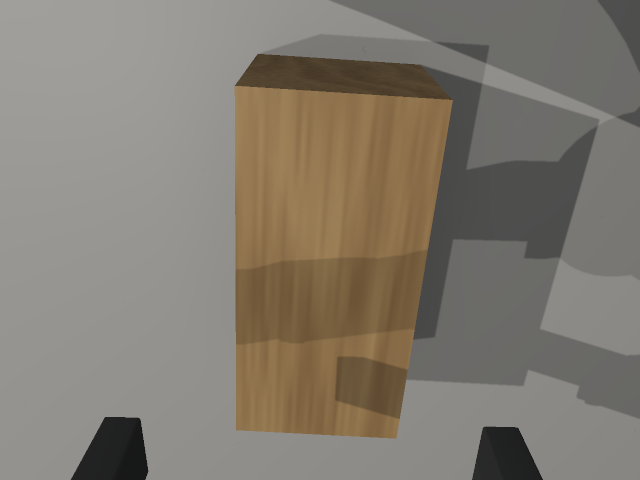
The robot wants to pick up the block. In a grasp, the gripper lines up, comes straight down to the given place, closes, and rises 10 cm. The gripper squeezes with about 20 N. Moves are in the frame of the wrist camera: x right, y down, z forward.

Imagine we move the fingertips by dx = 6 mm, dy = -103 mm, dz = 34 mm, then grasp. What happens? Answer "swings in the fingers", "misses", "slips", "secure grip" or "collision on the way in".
secure grip
